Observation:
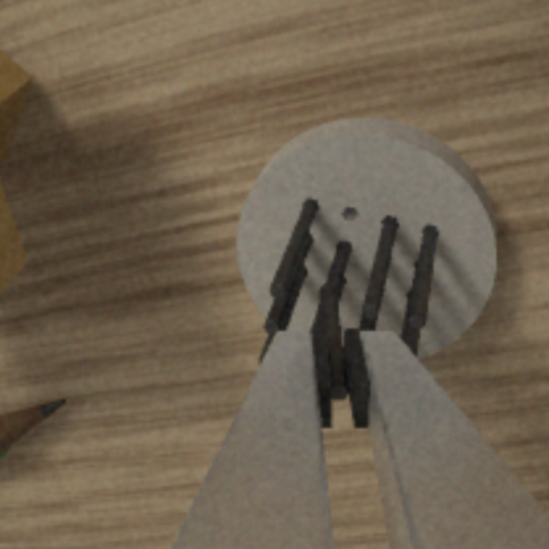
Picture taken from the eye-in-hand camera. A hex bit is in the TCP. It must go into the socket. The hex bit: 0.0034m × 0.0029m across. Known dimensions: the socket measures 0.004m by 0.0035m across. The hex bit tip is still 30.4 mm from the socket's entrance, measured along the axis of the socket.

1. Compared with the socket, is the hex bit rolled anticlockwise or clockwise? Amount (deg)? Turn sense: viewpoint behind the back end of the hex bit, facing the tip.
Unclear from this view: somewhere between 6.0° clockwise and 39.0° anticlockwise. A closer look or another angle would help.
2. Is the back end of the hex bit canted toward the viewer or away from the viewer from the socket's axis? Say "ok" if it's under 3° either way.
Toward
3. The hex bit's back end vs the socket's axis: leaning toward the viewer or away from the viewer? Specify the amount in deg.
10.0° toward
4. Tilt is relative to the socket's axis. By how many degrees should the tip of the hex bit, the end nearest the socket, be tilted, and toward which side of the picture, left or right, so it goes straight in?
9.0° to the right
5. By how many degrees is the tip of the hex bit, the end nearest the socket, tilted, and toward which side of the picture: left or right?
9.0° to the left
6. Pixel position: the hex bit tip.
(327, 289)
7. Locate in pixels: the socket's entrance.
(350, 214)
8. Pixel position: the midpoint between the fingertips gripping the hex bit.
(334, 348)
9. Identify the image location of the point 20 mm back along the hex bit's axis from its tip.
(332, 332)
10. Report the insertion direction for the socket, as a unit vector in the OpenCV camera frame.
[0.21, -0.55, 0.81]
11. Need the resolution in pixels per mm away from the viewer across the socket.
4.0
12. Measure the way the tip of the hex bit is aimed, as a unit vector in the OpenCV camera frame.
[0.02, -0.44, 0.90]
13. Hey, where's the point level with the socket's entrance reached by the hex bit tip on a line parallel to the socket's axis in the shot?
(348, 223)
